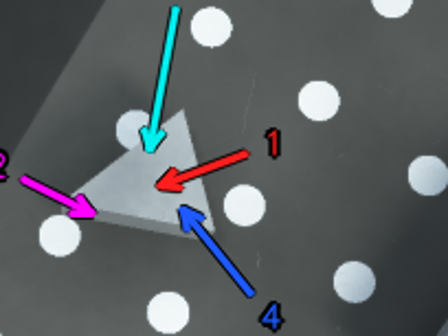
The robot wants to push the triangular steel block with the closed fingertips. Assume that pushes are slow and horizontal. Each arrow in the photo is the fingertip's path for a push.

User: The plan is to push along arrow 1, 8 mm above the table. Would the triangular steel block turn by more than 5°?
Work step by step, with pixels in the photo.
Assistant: The push goes from [245, 153] to [160, 185].
In the photo, it goes mostly left.
The center of mass is at [150, 187].
The push's line passes through the center of mass.
Pushing left, through the center of mass, slides it with almost no turn.
Answer: No
